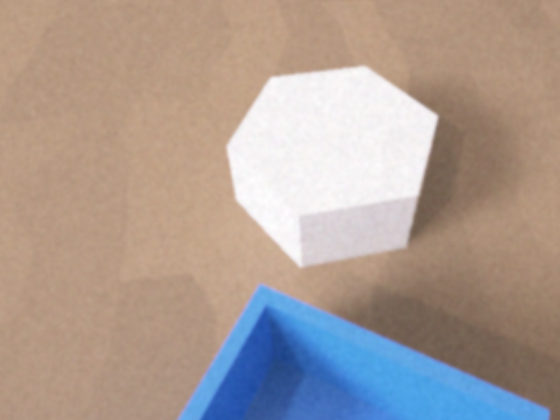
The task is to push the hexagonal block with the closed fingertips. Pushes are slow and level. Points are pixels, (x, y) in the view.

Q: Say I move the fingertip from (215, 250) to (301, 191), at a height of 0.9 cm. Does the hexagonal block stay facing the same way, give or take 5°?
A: Yes.
